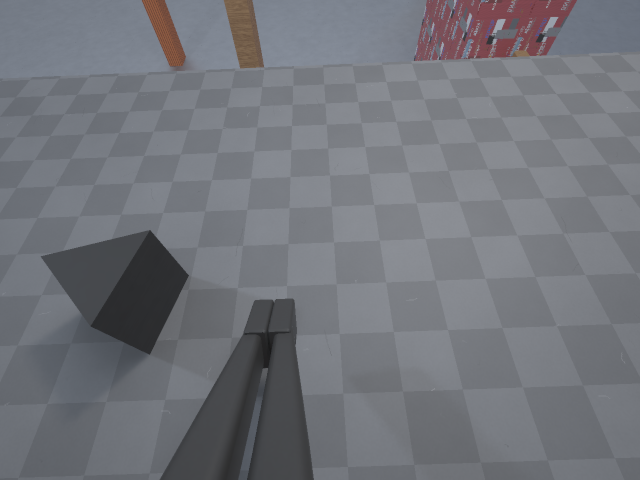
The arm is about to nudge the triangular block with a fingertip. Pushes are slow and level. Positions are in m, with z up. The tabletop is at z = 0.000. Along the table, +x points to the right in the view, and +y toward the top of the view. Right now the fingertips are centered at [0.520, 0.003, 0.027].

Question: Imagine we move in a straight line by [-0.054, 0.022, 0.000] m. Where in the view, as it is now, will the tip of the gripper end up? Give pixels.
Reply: [137, 260]

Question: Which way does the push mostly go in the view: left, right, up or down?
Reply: left

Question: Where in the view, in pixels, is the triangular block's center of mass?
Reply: [124, 290]

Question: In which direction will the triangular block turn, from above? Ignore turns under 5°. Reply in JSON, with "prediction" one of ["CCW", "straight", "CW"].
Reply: {"prediction": "CCW"}
